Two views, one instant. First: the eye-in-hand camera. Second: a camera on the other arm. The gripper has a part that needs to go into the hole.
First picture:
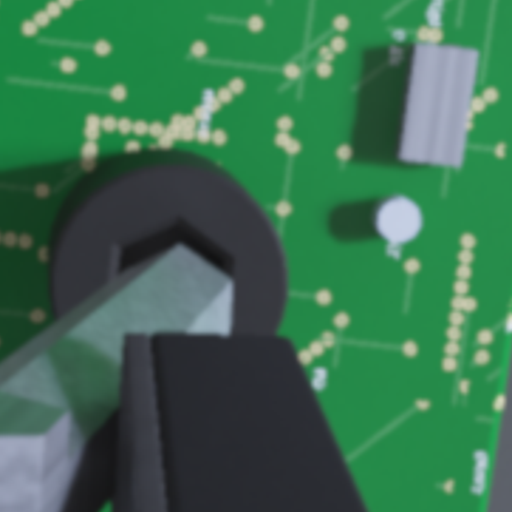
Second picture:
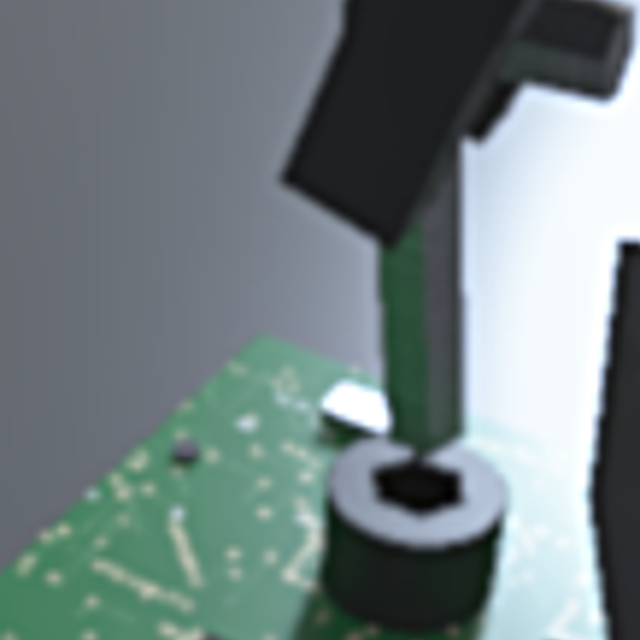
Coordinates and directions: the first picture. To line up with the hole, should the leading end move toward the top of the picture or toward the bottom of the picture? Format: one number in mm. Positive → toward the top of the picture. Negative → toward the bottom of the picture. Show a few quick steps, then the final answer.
Leading end at (177, 305), hole at (169, 285)
Gap along the axis ≈ 7.8 mm
Pushed straight in, it lands at (169, 285)
Its miss has a component of 0.1 px toward the top of the picture
Scale that way ≈ 12.2 px/mm
Offset = 0.1 / 12.2 = 0.0 mm
=> 0.0

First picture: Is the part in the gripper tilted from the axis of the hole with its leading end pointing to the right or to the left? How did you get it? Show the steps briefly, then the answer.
Leading end at (177, 305)
30 mm back along its center line: (92, 389)
If it were straight, that would be at (221, 410)
The difference has a component of 128.0 px to the left
At about 16.72 px/mm, that's 128.0 / 16.72 = 7.7 mm
Its tail end leans asin(7.7 / 30) = 15° that way, so its leading end points to the right
=> Right

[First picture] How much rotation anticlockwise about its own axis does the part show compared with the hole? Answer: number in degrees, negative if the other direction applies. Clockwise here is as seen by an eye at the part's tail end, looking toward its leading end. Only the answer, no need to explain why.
4

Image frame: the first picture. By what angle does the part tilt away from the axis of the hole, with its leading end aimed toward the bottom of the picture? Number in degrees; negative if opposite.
2
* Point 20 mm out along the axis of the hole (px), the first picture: (193, 342)
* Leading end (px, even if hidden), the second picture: (425, 426)
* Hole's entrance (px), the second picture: (418, 486)
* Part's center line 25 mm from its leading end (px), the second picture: (419, 257)
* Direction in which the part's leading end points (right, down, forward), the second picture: [0.04, 0.78, 0.63]
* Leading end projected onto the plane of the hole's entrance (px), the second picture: (417, 486)

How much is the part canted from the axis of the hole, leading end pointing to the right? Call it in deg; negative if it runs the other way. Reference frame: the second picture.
6

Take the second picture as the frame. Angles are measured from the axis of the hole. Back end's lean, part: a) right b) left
b
